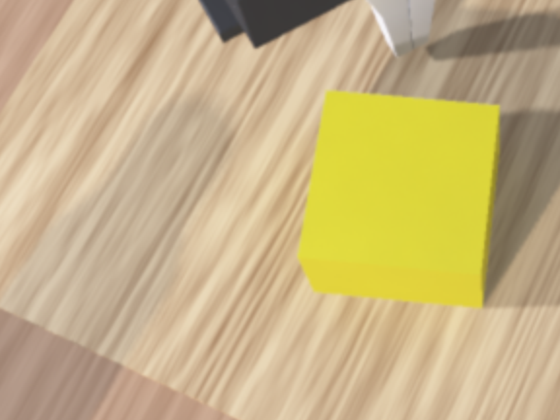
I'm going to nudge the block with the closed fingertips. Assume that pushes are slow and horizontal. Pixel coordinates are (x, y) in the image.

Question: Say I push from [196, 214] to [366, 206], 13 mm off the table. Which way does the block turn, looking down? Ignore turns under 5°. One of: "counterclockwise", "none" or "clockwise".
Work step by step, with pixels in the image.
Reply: In the image, it goes mostly right.
The center of mass is at [405, 200]. Projected to the push's height, it's at [406, 205].
The push's line passes through the center of mass.
Pushing right, through the center of mass, slides it with almost no turn.
Answer: none
